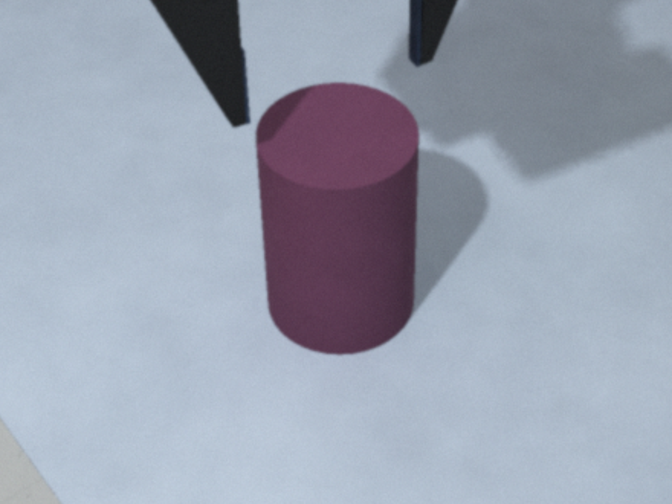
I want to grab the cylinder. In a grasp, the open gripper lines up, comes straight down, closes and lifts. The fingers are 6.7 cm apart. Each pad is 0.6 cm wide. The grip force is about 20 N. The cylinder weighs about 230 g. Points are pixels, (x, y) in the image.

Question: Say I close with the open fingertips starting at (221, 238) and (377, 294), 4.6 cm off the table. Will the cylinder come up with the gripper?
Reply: No
